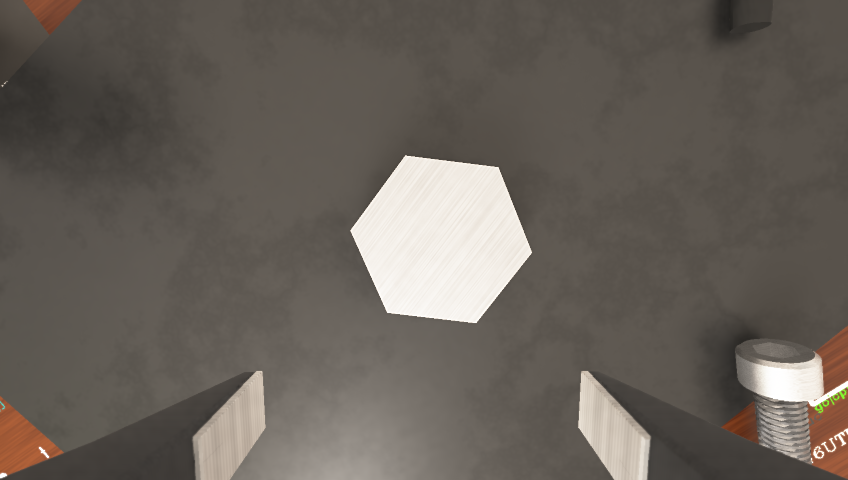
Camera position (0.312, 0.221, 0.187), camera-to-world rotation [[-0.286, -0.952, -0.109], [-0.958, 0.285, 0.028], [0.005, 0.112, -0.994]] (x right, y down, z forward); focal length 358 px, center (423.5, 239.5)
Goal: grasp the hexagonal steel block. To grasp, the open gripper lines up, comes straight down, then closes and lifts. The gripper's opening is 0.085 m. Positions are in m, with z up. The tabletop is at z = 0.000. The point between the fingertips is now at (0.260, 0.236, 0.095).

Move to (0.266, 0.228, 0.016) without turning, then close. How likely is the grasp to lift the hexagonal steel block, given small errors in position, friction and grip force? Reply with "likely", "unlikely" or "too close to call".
unlikely

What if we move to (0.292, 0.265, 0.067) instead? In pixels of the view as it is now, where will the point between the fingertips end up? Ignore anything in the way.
(313, 293)
